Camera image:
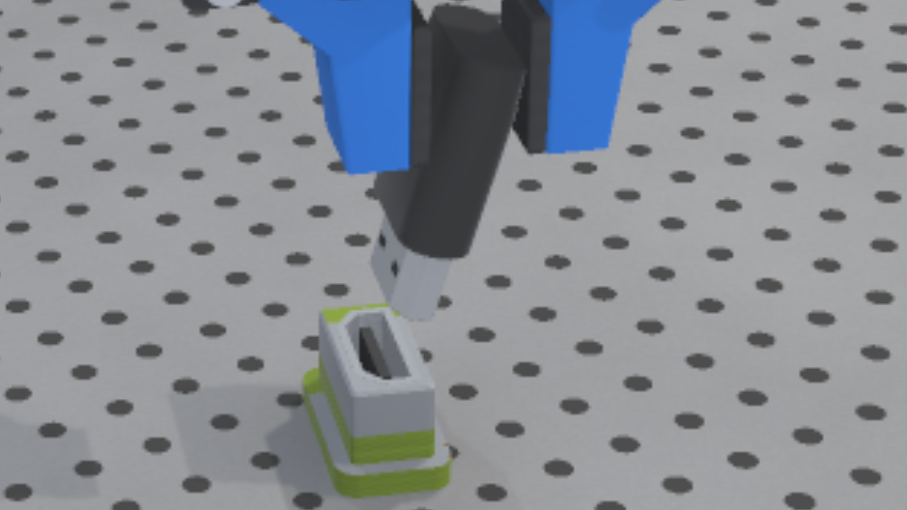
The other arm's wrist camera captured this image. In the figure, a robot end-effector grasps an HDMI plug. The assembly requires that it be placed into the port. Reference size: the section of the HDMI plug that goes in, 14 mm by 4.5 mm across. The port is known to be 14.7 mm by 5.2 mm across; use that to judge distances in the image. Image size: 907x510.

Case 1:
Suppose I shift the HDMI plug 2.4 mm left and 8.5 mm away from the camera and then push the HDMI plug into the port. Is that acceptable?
No. Tilt the HDMI plug's top 15° left and 4° toward the camera, pivoting on its bottom. Then make that move, and push it straight in.
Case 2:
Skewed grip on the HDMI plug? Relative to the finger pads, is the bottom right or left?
Left
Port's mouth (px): (375, 346)
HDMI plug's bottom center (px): (397, 289)
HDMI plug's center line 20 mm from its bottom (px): (447, 135)
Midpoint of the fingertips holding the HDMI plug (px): (464, 136)
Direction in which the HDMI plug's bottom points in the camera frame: [-0.19, 0.87, 0.45]
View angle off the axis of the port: 57°
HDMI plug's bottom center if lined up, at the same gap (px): (375, 250)
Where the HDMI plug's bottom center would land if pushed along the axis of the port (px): (396, 386)
